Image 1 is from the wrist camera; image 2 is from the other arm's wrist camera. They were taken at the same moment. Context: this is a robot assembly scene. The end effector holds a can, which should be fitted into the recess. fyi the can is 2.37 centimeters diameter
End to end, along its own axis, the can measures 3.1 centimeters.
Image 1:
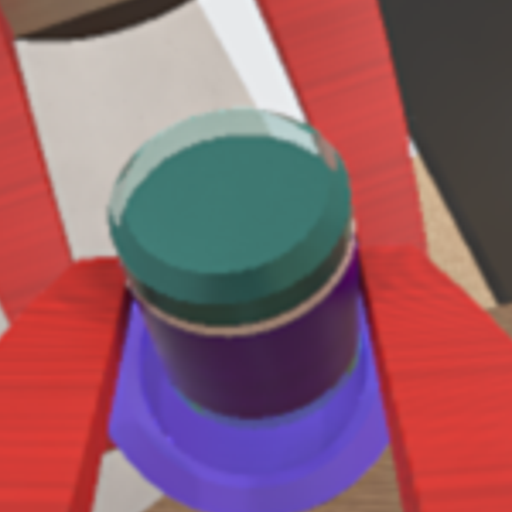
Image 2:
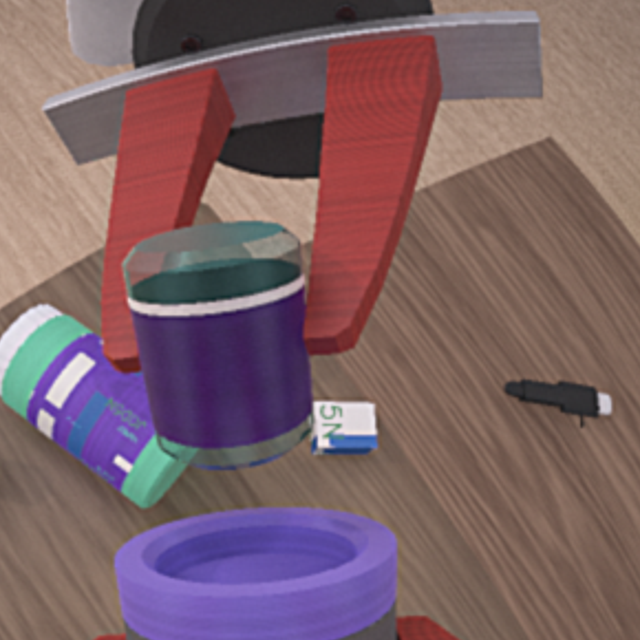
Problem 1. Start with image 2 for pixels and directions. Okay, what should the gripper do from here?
Tilt the can's rear end 3° right and 20° away from the camera, pivoting on its leading end. Then guide it straight in.
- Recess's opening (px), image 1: (251, 358)
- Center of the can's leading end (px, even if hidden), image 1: (262, 345)
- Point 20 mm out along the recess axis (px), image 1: (242, 330)
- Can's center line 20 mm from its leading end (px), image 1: (239, 250)
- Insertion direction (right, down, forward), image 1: [0.06, 0.37, 0.93]
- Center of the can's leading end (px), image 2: (236, 436)
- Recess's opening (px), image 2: (254, 543)
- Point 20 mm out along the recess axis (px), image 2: (245, 413)
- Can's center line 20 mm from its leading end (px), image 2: (219, 309)
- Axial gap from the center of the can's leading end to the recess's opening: 16.4 mm
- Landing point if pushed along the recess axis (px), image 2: (244, 540)
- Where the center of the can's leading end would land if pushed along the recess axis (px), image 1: (267, 367)
